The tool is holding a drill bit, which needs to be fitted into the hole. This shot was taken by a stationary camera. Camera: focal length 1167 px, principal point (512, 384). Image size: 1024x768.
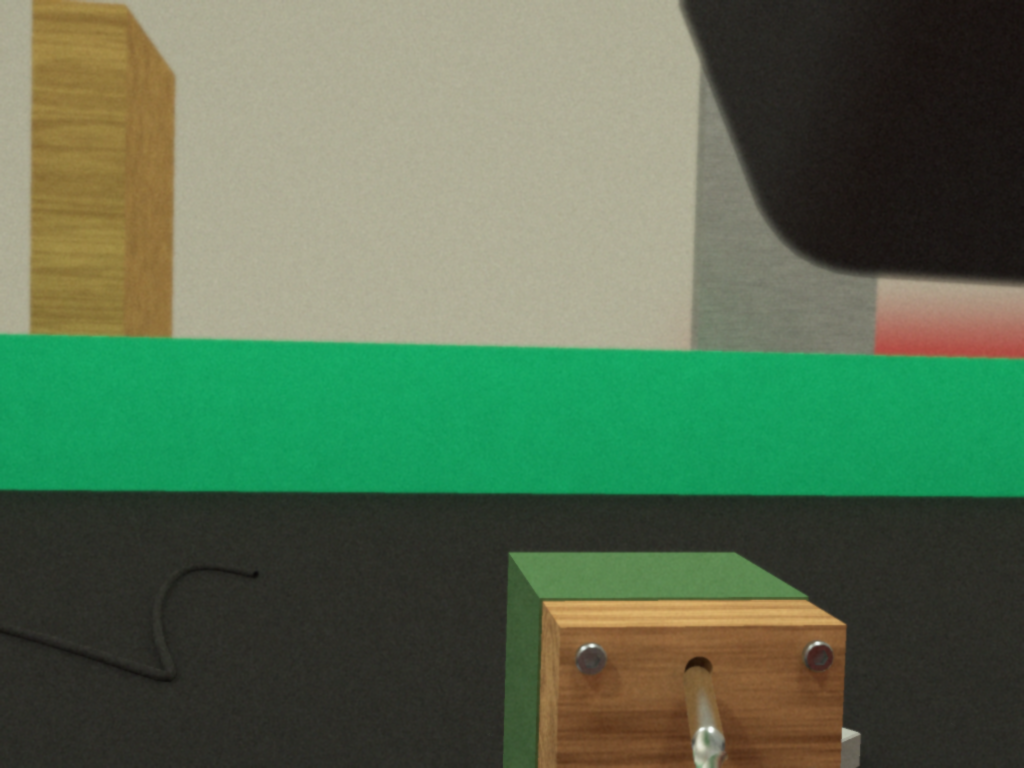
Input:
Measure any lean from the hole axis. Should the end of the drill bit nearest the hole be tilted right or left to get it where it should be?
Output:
left
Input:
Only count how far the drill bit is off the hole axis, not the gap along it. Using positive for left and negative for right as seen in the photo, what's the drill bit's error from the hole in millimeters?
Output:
+0.9 mm
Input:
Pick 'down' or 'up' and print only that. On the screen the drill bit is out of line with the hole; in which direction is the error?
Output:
down
